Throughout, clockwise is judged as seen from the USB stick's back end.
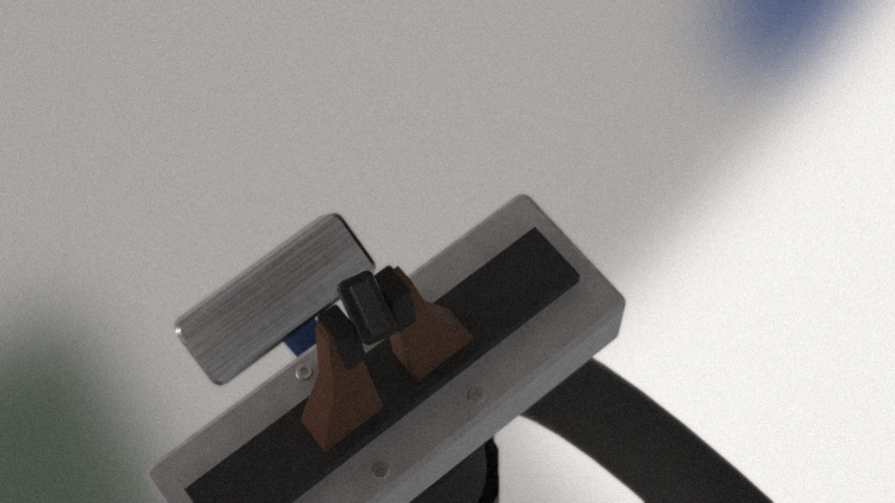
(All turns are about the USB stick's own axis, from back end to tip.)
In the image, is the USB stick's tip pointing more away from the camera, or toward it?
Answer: toward
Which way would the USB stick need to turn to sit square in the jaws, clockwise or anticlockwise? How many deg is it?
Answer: clockwise, 12°
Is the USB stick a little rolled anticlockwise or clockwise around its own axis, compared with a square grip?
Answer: anticlockwise
